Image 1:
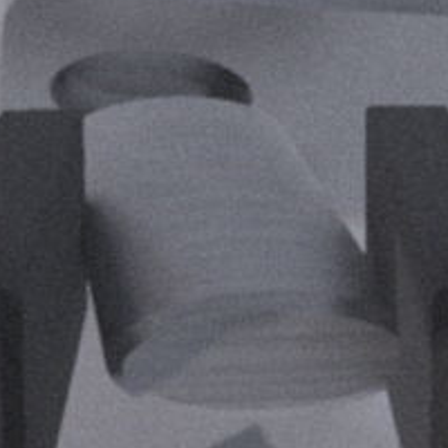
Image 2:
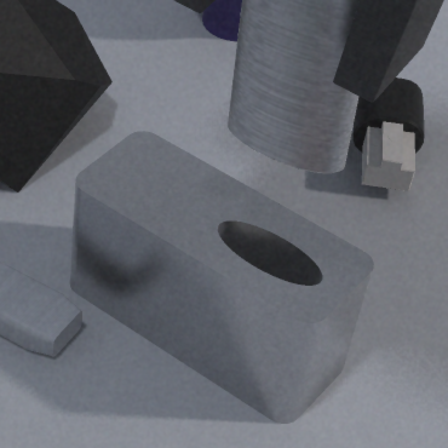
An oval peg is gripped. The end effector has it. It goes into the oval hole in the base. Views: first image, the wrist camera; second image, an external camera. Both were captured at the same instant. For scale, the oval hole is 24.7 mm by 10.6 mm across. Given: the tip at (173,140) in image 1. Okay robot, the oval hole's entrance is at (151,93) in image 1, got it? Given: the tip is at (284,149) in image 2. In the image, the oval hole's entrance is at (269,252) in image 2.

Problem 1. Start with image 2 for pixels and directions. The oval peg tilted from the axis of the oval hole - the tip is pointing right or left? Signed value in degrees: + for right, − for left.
2
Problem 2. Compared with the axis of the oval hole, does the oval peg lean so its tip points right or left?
right
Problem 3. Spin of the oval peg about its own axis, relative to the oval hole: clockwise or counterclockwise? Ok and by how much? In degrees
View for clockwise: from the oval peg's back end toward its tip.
4° counterclockwise
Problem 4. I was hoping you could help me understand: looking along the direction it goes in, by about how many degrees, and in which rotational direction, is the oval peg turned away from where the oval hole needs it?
4° counterclockwise
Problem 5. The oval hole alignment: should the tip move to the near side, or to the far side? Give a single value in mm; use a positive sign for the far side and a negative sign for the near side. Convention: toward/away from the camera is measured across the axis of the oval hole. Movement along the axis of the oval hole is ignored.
0.4
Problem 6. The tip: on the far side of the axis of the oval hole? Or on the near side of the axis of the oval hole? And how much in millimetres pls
0.4 mm to the near side
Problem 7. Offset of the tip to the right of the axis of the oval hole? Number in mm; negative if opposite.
-1.2
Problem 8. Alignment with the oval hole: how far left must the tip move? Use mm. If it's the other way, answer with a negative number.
-1.2
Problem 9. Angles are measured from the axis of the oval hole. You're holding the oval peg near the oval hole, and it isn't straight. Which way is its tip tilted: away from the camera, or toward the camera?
toward
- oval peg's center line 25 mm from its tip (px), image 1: (202,210)
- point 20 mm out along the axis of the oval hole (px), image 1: (160,132)
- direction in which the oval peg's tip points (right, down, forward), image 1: [-0.14, -0.21, 0.97]
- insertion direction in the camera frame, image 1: [-0.08, -0.19, 0.98]
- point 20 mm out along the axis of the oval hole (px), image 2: (284,178)
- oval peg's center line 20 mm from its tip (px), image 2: (298,59)
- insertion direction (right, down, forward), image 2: [-0.03, 0.68, 0.73]
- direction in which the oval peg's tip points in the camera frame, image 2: [-0.01, 0.72, 0.69]
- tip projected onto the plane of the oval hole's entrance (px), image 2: (263,252)
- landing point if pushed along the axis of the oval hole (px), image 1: (159,86)
